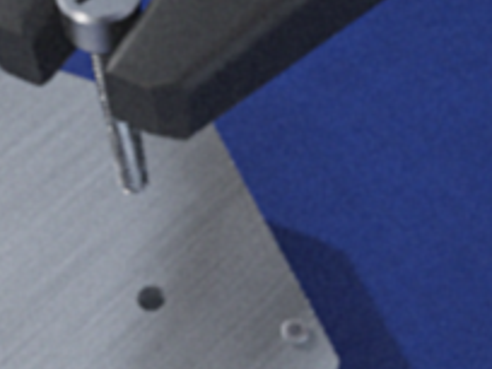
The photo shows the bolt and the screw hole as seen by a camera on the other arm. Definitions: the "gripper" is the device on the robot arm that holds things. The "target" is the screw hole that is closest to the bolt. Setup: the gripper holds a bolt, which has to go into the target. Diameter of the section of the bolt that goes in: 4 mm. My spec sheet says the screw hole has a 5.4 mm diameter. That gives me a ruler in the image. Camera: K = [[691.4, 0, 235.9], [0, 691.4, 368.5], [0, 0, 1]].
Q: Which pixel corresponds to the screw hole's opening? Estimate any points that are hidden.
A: (151, 298)

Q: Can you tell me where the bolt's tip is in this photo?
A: (133, 182)

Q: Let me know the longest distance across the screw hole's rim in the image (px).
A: 29

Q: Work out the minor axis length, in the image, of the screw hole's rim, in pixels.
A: 26

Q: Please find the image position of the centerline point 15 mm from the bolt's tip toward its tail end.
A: (118, 98)

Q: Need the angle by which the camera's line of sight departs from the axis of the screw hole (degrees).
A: 26

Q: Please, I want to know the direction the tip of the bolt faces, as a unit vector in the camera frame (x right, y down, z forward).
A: [-0.02, 0.36, 0.93]

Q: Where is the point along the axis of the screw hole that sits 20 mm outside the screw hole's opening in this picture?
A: (139, 243)

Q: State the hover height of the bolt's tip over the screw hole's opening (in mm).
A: 40.4

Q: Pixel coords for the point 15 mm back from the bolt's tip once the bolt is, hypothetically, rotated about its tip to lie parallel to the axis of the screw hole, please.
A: (117, 101)

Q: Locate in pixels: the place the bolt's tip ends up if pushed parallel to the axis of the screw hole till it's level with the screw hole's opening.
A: (159, 311)

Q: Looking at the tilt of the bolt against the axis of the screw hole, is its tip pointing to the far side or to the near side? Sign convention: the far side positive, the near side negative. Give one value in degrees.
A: -2

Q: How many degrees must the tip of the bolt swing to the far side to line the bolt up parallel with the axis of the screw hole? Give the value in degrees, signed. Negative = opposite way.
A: +2

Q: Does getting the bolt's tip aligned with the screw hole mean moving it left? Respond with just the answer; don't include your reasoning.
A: Yes

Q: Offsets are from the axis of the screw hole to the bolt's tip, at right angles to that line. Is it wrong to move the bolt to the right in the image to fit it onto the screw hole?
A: Yes

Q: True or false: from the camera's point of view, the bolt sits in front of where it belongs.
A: True

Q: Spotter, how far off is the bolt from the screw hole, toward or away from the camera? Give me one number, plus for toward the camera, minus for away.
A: +3.0 mm

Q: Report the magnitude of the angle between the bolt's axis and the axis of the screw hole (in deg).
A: 2
